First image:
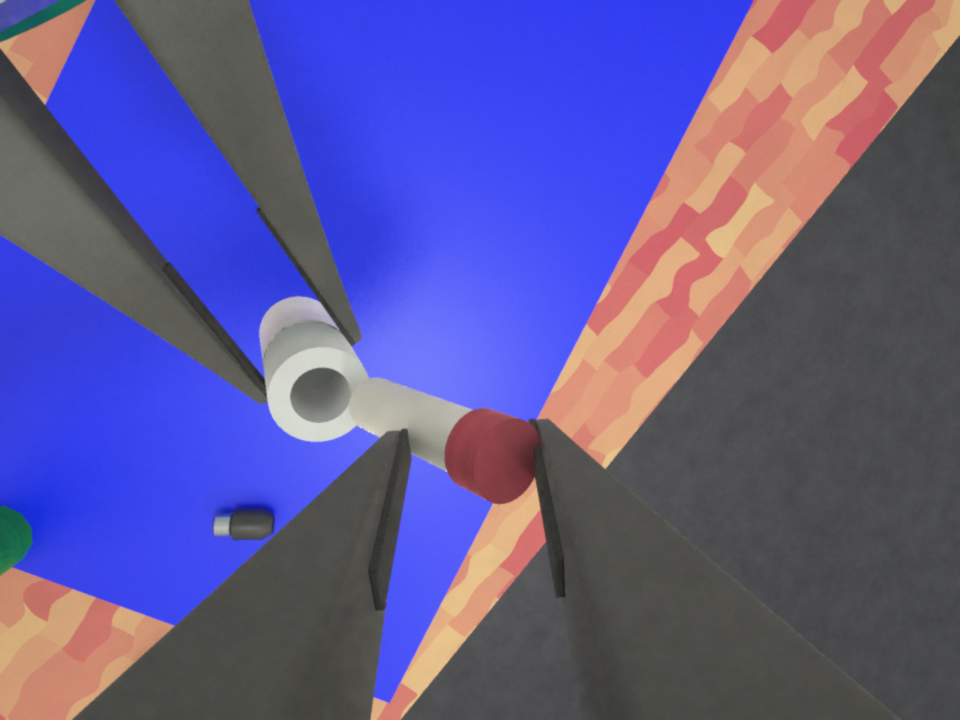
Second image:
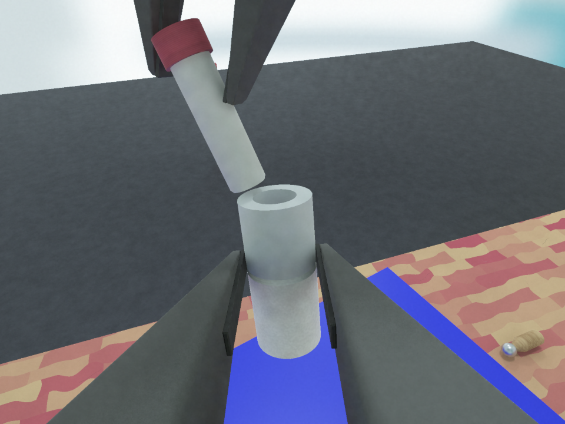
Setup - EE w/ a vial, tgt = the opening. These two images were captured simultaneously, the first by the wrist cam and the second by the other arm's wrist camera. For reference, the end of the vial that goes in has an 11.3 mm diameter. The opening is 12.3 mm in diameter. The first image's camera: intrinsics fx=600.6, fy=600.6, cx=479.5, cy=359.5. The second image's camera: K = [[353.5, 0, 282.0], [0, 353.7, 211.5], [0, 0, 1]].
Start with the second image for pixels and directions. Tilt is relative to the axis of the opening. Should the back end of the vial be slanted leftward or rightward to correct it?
It should be slanted rightward.

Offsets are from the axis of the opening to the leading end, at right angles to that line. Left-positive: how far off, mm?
6.9 mm

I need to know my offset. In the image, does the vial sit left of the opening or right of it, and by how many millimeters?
Left of it, 6.9 mm

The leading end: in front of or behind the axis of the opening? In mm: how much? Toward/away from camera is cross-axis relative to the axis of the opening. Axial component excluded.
Behind, 7.7 mm

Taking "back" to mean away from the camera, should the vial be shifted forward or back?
forward

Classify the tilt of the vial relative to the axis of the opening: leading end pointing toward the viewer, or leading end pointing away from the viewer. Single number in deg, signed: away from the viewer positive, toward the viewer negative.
-4
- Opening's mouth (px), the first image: [321, 395]
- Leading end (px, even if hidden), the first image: [371, 402]
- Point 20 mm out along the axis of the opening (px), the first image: [335, 435]
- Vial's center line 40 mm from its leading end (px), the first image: [490, 453]
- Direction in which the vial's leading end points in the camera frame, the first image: [-0.61, -0.15, 0.78]
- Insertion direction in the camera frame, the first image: [-0.36, -0.30, 0.88]
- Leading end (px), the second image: [249, 184]
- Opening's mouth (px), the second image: [274, 196]
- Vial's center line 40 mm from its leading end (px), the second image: [184, 48]
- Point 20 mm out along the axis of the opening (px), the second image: [267, 123]
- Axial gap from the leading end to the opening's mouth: 1.7 mm
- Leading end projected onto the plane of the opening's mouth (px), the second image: [249, 190]
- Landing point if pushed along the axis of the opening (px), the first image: [370, 399]
